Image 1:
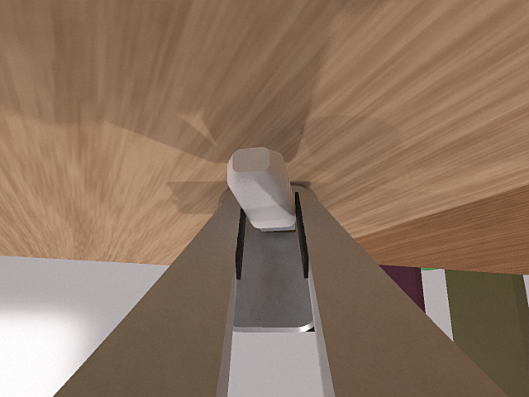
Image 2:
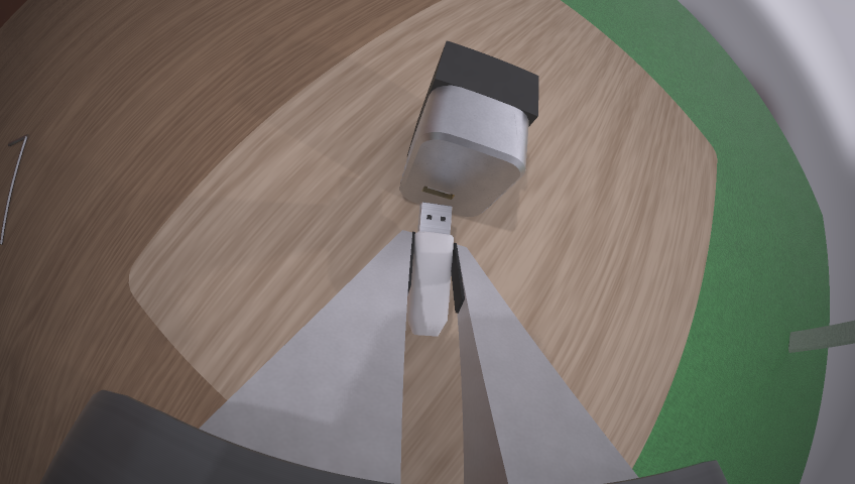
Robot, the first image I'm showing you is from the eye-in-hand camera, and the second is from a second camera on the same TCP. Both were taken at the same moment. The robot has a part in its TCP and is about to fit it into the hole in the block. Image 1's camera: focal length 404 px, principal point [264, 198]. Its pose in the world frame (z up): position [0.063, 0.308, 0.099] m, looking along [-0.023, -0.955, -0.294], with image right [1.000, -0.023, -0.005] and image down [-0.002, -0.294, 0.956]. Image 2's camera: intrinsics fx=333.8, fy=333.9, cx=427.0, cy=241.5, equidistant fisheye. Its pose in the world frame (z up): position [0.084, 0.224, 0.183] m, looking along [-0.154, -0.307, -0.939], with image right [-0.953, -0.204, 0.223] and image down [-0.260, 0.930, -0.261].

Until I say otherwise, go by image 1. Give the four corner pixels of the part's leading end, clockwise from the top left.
[261, 219], [295, 217], [295, 229], [261, 231]
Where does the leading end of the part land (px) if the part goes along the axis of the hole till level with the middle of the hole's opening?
[278, 228]
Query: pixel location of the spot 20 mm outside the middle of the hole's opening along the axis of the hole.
[278, 210]
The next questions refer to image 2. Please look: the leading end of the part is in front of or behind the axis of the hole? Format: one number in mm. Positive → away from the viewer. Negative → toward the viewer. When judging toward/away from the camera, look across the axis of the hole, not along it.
-1.2
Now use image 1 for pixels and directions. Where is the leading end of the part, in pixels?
[278, 224]
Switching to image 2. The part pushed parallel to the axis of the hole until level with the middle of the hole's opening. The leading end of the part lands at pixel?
[439, 191]
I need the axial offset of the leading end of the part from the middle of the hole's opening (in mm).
6.1
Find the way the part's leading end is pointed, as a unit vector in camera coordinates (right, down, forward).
[0.08, -0.98, 0.20]
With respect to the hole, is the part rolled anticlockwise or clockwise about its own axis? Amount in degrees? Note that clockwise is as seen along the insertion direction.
1 degree anticlockwise
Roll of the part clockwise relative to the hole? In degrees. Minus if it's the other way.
-1
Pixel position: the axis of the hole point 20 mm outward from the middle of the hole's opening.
[428, 239]
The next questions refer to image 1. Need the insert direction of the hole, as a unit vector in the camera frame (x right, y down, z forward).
[0.02, 0.29, 0.96]
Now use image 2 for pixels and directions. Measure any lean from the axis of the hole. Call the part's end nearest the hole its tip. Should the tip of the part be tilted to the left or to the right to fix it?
The tip should be tilted to the right.
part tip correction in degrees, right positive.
7
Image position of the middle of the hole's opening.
[438, 193]
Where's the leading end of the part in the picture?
[436, 205]
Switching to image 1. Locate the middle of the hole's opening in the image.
[278, 225]
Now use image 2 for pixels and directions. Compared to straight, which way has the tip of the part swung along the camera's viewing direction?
Toward the camera
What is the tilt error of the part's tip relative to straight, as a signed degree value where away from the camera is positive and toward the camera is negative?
-6°
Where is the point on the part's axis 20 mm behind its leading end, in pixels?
[431, 256]
